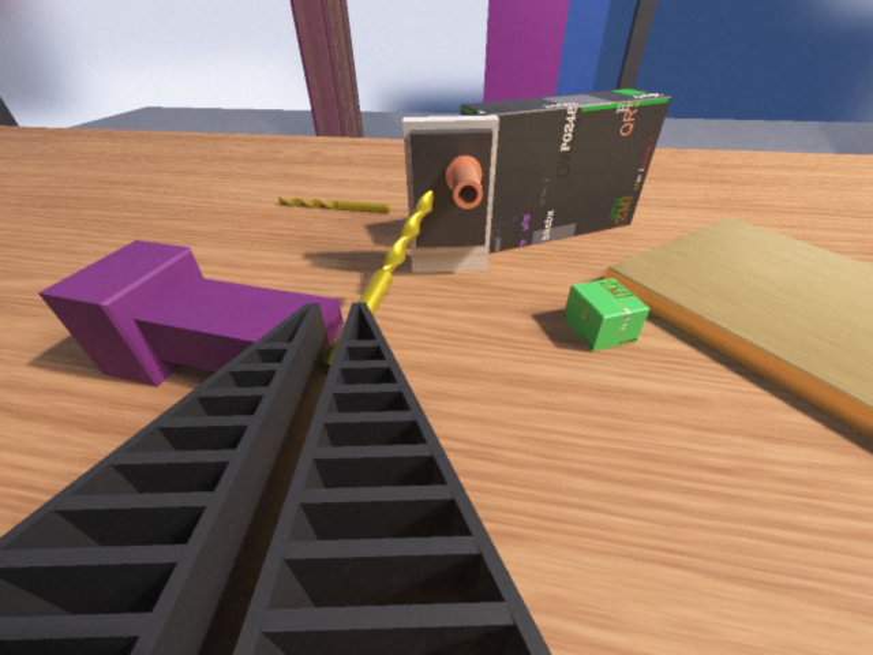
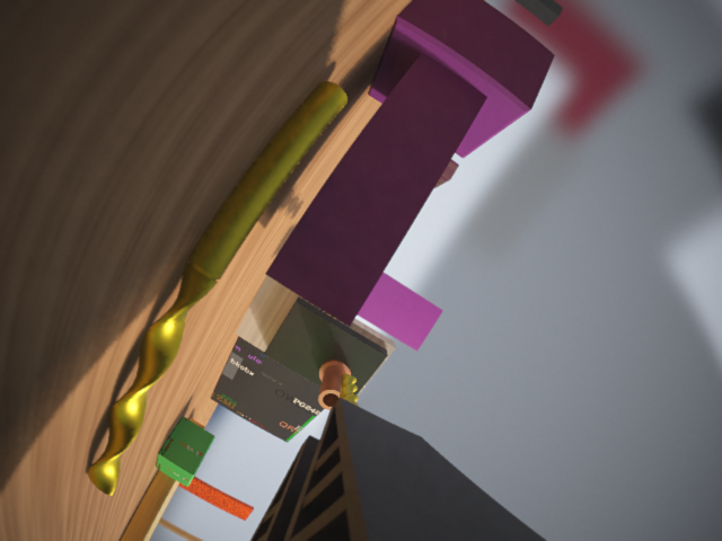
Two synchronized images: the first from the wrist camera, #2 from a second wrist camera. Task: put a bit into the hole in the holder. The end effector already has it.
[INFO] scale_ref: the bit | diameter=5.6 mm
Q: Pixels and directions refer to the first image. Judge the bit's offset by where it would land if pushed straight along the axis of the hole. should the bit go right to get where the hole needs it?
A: yes
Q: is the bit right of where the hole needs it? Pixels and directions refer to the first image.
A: no
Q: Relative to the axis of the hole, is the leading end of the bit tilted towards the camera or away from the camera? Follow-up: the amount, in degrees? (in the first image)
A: towards, 8°
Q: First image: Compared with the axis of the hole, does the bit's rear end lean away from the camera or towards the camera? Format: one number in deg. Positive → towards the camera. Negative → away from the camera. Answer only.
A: -8
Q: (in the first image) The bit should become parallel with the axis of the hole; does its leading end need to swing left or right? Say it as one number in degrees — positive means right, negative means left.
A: -19
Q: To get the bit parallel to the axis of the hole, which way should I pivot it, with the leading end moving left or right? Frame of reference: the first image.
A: left
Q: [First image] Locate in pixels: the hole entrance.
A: [468, 194]
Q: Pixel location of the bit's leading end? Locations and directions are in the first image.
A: [429, 198]
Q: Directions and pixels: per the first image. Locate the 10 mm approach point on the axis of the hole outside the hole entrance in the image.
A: [470, 205]
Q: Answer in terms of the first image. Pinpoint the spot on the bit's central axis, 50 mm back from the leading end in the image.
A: [374, 293]
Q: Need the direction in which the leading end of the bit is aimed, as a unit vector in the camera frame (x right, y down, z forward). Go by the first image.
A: [0.29, -0.73, 0.62]
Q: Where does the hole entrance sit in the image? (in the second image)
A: [331, 400]
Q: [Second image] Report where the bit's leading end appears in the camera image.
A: [349, 378]
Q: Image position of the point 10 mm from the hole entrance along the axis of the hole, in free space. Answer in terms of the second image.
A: [329, 415]
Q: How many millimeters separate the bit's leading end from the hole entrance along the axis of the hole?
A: 1.7 mm
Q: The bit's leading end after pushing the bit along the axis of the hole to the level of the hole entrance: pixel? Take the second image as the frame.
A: [349, 376]
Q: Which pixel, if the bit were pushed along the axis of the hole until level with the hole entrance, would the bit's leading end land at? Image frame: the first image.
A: [429, 196]
